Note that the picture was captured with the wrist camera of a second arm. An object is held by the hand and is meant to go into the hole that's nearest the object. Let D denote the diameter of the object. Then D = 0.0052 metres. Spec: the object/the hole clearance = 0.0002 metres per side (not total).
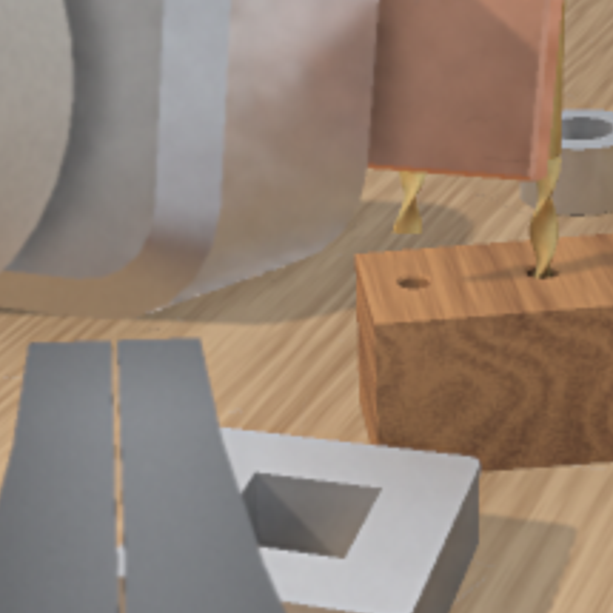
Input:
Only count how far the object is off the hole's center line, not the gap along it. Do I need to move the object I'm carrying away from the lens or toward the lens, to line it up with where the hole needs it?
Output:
I need to move it away from the lens.

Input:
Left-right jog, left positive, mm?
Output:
-1 mm
